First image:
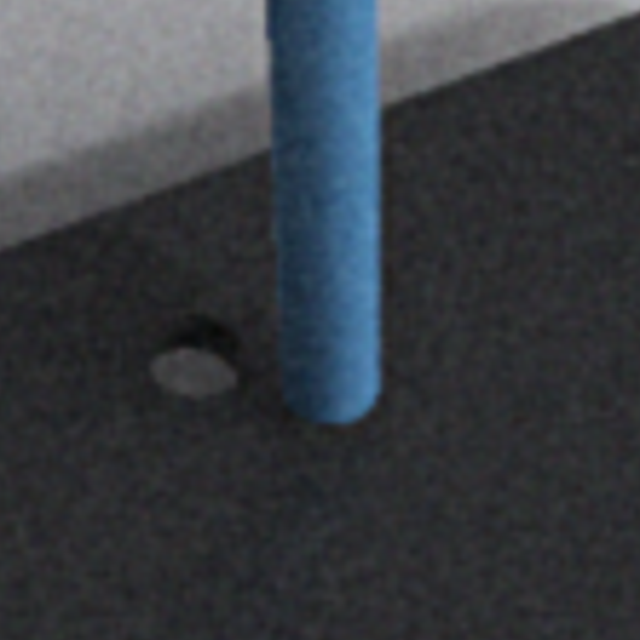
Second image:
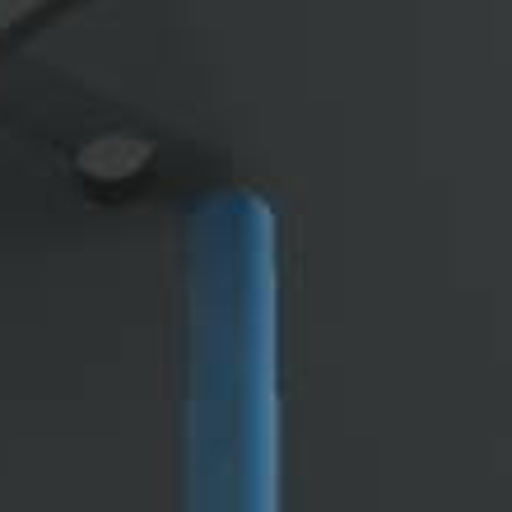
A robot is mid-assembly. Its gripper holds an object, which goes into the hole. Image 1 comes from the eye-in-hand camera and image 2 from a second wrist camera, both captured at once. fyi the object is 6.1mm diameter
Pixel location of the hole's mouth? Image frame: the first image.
(195, 355)
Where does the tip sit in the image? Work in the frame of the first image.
(329, 390)
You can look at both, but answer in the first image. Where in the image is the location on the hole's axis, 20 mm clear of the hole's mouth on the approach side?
(226, 158)
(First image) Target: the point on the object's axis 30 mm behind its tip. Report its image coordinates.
(323, 74)
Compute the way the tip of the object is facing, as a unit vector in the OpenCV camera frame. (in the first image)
[0.00, 0.64, 0.77]
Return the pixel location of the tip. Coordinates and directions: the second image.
(232, 218)
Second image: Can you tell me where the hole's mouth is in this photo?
(116, 171)
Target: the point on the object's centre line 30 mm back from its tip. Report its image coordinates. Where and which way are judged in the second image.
(232, 474)
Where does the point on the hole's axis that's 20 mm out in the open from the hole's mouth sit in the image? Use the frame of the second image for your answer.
(147, 331)
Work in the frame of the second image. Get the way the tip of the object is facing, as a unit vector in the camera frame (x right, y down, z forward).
[0.00, -0.71, 0.70]
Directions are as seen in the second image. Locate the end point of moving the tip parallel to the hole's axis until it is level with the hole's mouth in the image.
(228, 200)
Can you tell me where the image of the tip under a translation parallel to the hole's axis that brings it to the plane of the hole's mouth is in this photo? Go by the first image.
(325, 411)
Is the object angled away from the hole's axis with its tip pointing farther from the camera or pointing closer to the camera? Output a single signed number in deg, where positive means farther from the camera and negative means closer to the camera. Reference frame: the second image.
1.4
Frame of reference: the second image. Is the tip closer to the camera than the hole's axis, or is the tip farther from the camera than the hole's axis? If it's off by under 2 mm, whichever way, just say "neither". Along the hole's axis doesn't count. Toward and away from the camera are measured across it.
Farther
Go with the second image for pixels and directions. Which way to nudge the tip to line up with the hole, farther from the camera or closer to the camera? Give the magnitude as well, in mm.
Closer, 5 mm
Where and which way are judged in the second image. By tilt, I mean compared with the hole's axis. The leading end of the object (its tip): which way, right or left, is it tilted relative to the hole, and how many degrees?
Right, 7.8°
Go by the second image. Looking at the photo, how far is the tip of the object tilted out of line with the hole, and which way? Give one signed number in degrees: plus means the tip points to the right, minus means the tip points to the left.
7.8°
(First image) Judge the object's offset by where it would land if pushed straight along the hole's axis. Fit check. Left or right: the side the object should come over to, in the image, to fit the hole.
Left
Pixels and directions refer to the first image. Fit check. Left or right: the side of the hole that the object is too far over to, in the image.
Right
